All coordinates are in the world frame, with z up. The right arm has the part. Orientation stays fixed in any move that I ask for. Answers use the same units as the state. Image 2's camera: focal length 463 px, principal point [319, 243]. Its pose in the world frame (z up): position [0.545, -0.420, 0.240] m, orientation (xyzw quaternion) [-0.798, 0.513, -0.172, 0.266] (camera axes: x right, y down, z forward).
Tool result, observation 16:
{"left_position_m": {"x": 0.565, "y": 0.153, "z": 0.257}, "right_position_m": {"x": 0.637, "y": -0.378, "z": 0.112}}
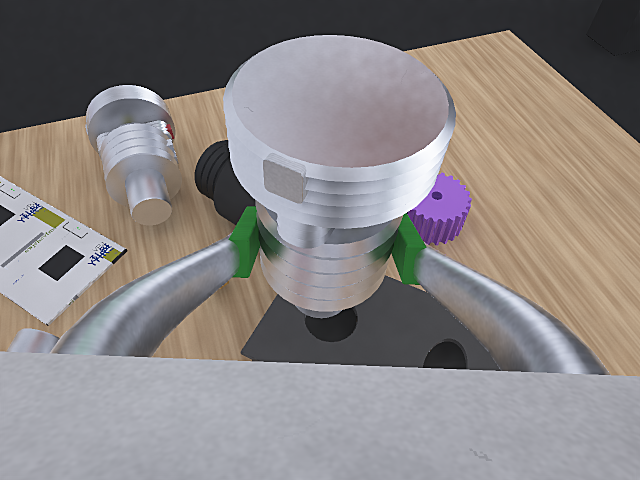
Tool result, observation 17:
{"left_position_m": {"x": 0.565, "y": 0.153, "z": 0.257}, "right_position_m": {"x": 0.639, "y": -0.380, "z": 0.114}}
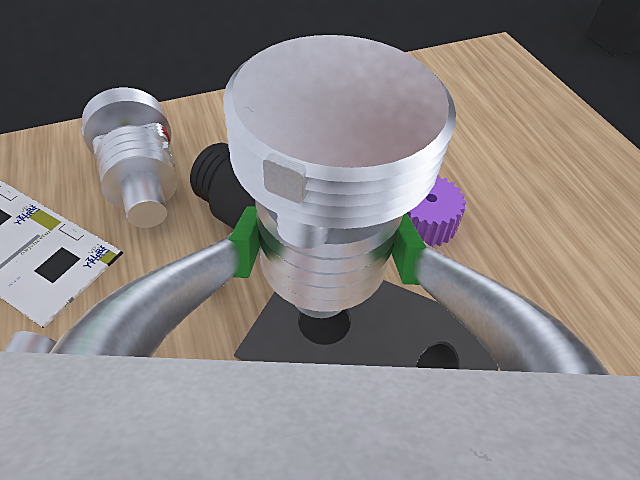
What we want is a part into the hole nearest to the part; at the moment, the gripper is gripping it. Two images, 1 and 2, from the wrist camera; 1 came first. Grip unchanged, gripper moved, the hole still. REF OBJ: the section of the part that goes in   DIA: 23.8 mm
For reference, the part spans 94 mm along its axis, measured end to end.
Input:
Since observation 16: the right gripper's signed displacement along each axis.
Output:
{"x": 0.002, "y": -0.002, "z": 0.002}
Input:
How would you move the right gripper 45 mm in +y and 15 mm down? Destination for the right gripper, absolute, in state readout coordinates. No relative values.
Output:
{"x": 0.639, "y": -0.335, "z": 0.099}
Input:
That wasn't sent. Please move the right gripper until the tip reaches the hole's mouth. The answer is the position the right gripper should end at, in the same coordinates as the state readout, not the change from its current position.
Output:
{"x": 0.645, "y": -0.380, "z": 0.081}
